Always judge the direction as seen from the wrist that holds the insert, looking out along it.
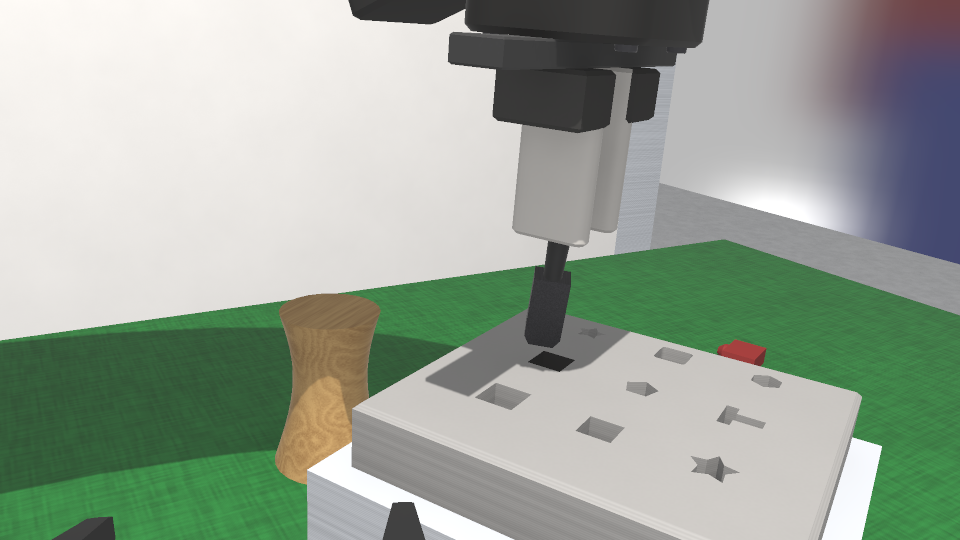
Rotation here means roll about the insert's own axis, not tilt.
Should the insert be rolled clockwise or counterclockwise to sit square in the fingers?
clockwise
